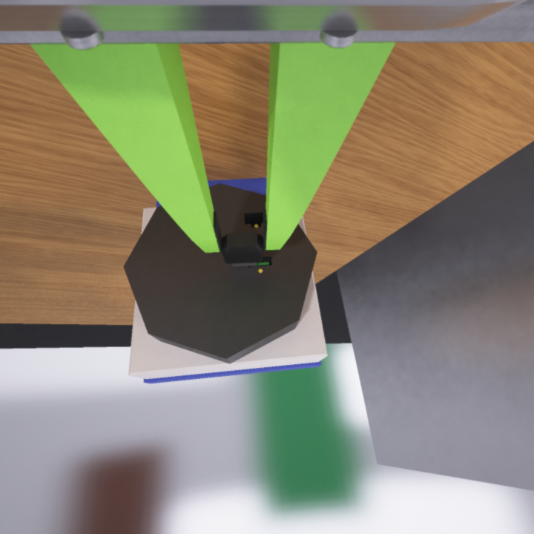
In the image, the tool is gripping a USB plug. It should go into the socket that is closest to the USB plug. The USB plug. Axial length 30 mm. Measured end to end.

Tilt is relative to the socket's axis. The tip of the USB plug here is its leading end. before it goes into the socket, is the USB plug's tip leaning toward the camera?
no
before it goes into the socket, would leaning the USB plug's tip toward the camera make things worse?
no
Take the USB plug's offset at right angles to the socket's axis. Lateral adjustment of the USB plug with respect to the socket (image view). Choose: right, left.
Right
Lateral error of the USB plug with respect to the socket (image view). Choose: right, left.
Left
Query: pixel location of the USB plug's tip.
(244, 262)
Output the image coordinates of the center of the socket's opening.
(259, 261)
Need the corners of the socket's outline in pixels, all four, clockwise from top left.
(247, 258), (271, 256), (272, 265), (247, 267)
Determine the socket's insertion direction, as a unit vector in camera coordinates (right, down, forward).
[-0.03, 0.42, 0.91]
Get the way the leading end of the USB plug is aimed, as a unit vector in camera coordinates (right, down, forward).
[-0.05, 0.29, 0.96]
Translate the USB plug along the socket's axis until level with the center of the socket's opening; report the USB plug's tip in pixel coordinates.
(244, 263)
